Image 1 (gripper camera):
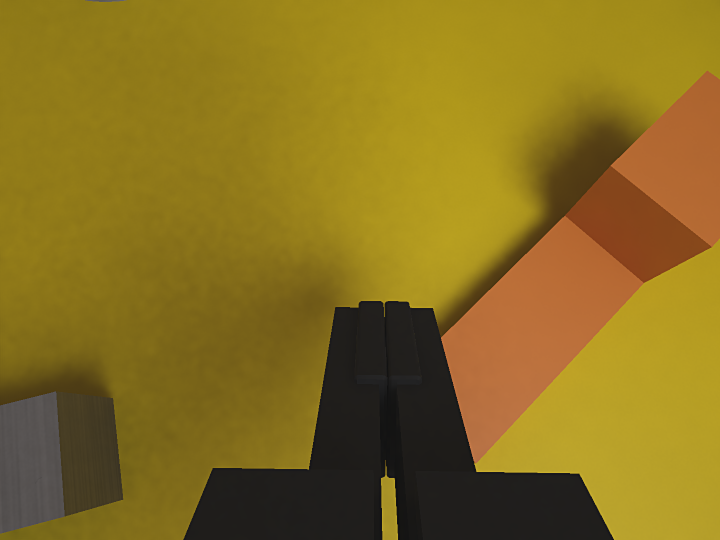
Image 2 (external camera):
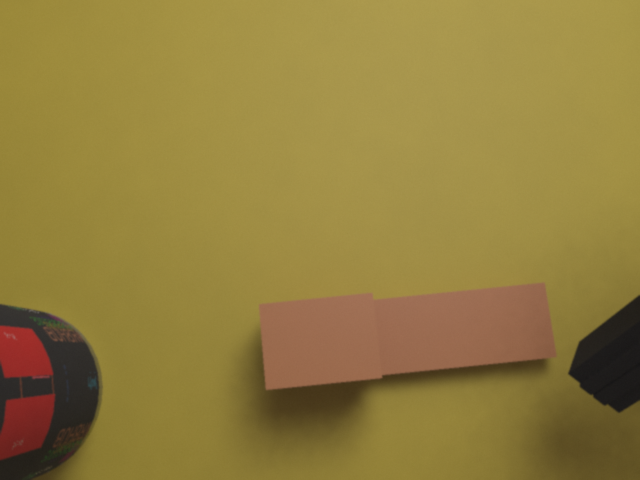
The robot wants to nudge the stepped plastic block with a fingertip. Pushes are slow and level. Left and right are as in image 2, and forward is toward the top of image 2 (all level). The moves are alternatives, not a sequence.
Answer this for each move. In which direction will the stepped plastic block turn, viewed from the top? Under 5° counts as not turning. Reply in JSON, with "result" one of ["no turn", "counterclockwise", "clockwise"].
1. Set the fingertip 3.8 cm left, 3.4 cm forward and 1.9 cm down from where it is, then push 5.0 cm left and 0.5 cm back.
{"result": "counterclockwise"}
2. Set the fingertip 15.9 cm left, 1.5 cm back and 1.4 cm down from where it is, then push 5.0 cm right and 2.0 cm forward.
{"result": "no turn"}
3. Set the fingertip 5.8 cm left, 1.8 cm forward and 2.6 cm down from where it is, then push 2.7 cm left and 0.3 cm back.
{"result": "no turn"}
